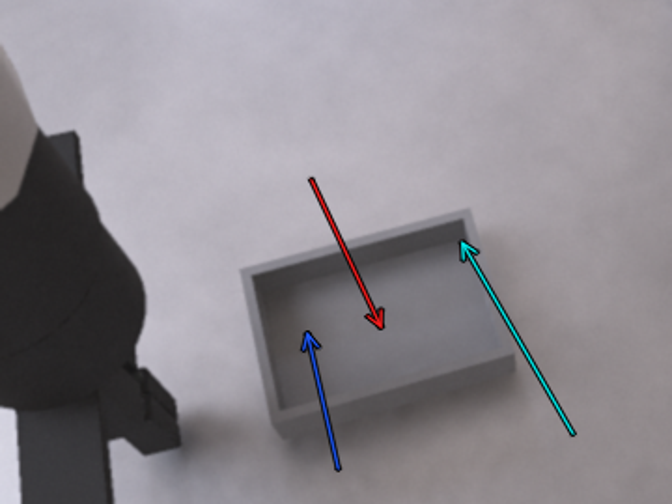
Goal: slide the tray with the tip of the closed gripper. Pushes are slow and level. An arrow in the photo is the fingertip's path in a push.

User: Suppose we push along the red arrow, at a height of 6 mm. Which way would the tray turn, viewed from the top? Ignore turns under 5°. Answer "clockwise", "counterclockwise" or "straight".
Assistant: straight
